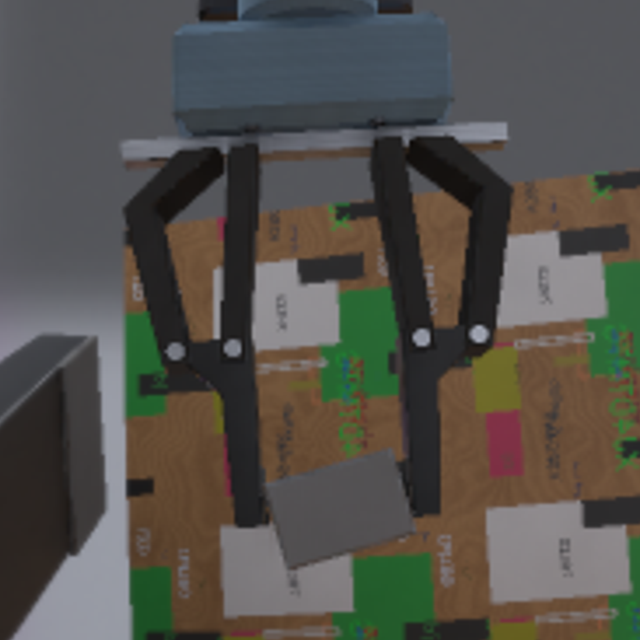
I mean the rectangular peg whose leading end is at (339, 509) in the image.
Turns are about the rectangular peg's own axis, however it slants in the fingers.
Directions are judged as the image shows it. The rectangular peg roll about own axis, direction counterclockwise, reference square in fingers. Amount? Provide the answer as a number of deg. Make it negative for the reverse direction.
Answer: 12
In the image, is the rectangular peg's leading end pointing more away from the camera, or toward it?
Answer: Toward
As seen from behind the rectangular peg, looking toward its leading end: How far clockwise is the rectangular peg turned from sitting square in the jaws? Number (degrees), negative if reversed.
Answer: 12
